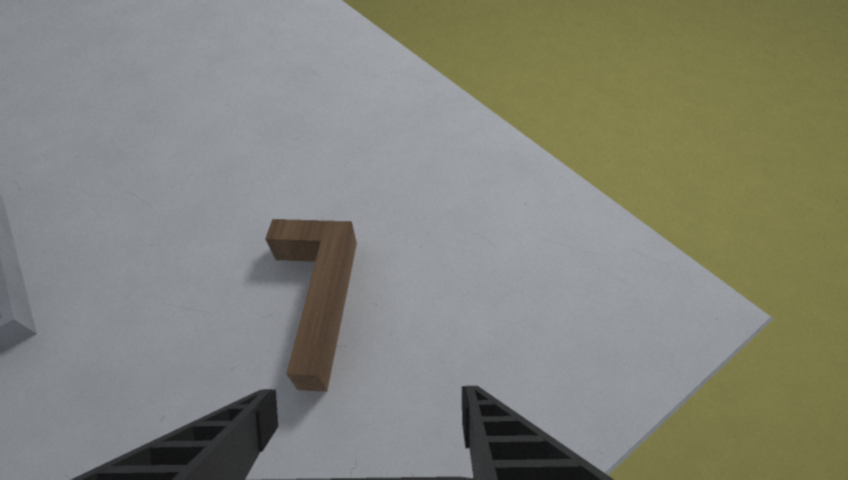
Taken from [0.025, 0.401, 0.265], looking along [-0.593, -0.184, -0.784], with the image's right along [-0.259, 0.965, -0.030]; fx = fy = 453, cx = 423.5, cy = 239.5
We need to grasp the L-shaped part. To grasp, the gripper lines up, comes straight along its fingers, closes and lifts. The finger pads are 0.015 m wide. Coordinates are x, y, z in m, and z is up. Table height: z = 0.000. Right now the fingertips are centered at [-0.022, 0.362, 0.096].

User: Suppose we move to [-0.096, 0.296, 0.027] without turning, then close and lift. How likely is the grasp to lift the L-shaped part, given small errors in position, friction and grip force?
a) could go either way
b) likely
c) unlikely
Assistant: a

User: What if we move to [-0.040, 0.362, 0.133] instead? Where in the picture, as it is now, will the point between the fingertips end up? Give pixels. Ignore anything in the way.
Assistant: [373, 316]
